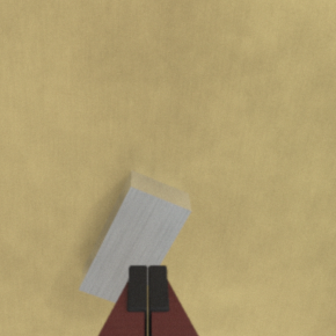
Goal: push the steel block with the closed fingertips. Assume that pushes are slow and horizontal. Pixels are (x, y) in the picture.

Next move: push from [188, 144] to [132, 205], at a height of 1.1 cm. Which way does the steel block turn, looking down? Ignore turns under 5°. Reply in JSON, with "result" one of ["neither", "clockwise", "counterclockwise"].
{"result": "counterclockwise"}
